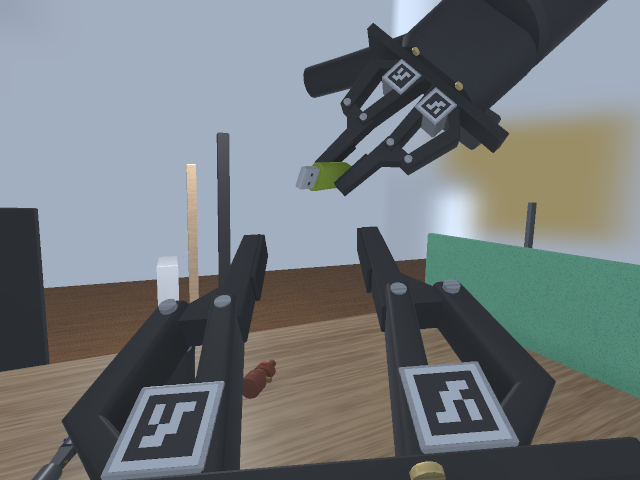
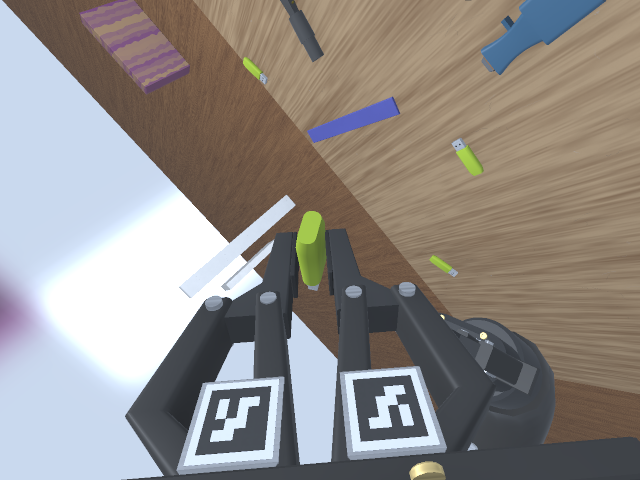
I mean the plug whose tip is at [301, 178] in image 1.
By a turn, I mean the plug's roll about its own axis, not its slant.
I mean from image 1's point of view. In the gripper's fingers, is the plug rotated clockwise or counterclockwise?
Counterclockwise
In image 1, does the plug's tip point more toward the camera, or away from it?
Toward
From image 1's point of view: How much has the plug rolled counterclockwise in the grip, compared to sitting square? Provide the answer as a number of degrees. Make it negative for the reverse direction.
17
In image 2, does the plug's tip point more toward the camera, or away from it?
Away
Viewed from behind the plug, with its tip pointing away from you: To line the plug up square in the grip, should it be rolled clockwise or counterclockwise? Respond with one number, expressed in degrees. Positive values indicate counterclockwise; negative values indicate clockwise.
17
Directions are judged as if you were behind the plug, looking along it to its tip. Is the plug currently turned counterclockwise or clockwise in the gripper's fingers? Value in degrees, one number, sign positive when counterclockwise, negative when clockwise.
-17
